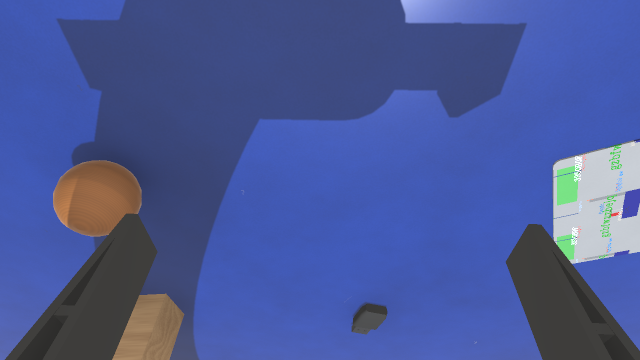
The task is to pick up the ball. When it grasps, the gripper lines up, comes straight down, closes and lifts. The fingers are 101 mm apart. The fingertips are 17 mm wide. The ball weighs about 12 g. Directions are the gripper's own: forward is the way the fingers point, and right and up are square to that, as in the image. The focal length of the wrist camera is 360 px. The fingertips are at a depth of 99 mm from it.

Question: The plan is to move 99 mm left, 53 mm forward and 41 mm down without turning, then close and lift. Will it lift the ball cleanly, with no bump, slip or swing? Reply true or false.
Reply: true

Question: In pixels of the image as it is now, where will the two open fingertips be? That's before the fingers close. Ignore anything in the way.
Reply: (13, 193) and (225, 198)

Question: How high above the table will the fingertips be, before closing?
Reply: 10 mm
